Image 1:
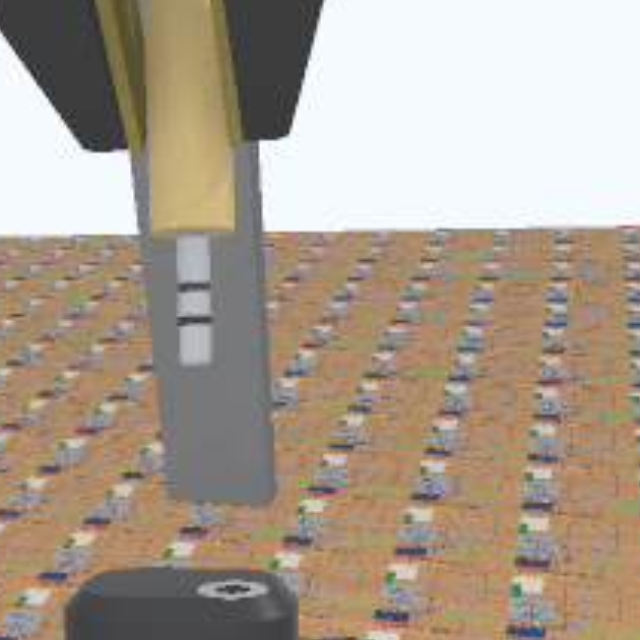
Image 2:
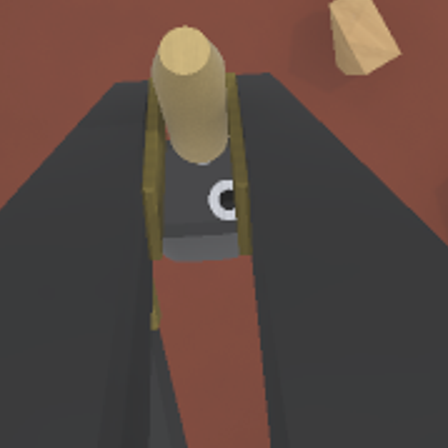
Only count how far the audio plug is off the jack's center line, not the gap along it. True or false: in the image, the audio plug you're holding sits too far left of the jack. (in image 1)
True

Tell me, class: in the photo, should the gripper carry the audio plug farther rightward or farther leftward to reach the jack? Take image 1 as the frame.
It should carry it farther rightward.

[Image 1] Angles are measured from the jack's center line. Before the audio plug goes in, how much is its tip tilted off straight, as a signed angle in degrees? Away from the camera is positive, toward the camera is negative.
-2°

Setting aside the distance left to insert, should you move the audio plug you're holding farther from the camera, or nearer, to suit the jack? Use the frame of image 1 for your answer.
Nearer
